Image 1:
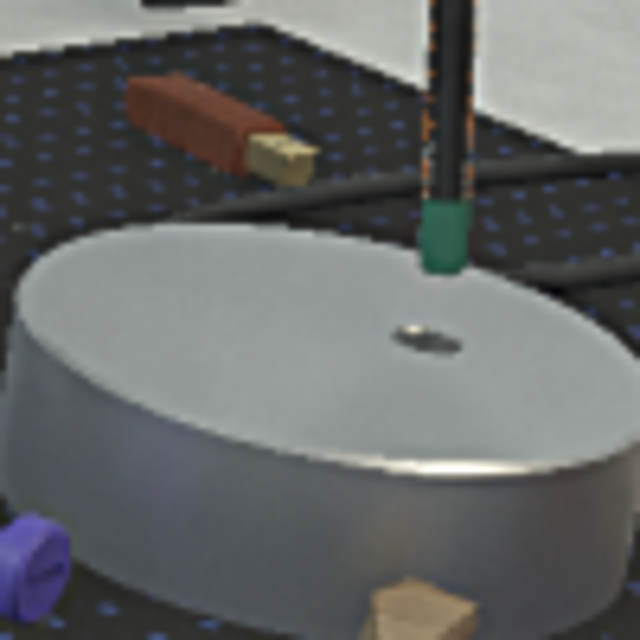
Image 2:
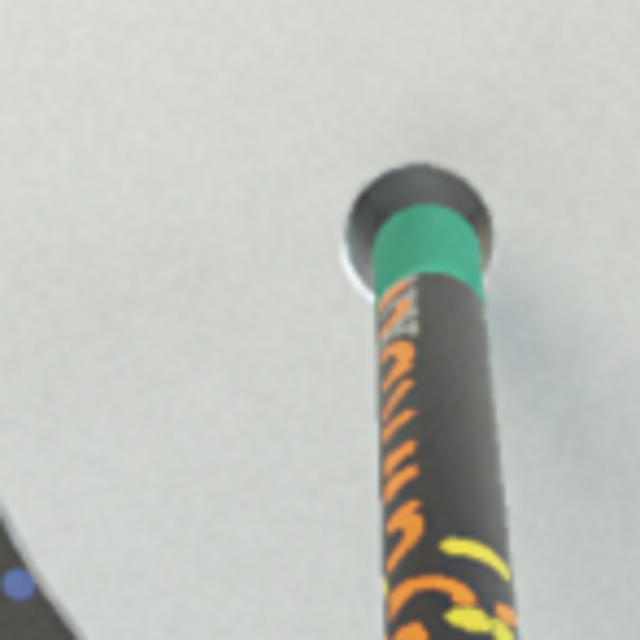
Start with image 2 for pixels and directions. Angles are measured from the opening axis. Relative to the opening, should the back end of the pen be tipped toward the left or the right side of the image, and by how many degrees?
Toward the left side, 3 degrees
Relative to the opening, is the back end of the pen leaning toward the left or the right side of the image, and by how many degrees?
Toward the right side, 3 degrees
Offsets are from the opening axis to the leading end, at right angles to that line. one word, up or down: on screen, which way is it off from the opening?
up
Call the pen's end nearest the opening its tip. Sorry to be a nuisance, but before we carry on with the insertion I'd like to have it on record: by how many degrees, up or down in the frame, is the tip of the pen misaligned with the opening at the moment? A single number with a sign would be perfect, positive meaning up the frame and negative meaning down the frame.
+10°
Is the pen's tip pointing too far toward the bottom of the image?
No
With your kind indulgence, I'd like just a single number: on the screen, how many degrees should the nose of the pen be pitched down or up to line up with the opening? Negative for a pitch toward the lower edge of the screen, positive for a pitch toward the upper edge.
-10°
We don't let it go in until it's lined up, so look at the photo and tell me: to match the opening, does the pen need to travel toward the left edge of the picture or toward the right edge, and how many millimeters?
Toward the left edge, 1 mm
